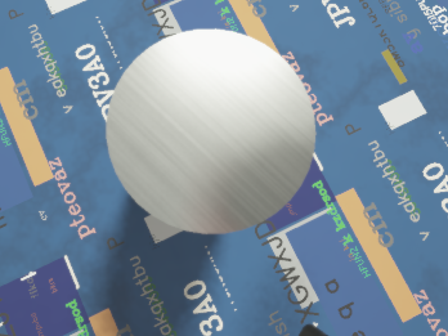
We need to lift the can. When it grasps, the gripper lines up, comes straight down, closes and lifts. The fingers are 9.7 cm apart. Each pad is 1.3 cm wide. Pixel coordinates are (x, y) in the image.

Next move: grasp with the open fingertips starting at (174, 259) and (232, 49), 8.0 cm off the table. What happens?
It's held firmly, and lifts cleanly.
